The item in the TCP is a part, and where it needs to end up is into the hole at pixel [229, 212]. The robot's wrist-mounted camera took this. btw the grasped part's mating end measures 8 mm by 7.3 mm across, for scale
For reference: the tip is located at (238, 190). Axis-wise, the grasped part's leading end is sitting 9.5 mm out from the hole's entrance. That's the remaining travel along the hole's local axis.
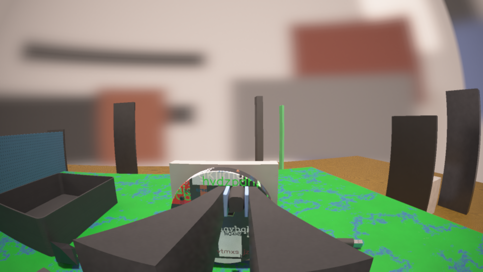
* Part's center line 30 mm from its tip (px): (236, 201)

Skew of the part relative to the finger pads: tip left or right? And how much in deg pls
0°
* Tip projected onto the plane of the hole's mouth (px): (238, 186)

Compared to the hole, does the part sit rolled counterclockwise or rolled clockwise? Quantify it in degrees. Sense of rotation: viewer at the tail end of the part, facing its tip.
Hard to tell from this view: probably between 22° clockwise and 9° counterclockwise. I'd look again from closer, or from another side.

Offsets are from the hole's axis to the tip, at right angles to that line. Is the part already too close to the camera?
Yes

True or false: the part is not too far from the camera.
True
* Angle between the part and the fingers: 0°

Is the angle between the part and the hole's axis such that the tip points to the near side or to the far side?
Far side
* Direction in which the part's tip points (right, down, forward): [0.00, 0.02, 1.00]
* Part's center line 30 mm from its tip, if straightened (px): (235, 204)
